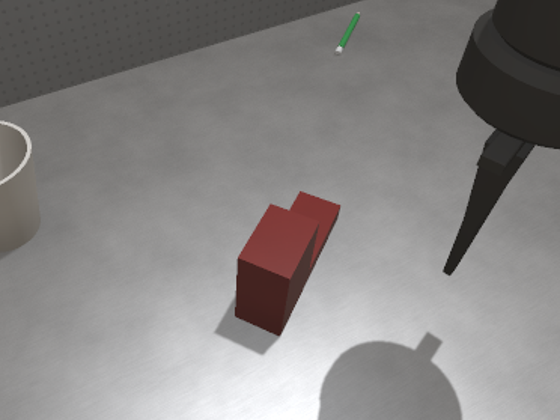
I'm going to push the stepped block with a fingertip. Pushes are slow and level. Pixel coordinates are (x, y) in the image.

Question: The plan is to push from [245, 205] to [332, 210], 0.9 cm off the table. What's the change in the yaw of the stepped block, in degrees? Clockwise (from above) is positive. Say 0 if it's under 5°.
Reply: 19
